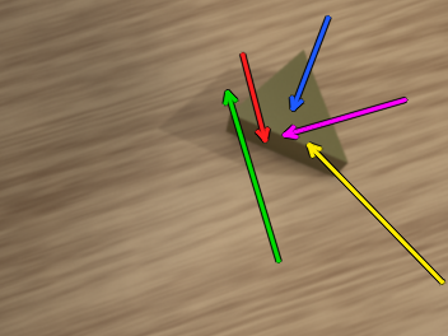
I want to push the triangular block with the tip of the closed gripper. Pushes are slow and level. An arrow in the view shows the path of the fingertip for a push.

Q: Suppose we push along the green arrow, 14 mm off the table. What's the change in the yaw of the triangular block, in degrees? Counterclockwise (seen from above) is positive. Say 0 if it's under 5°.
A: -35
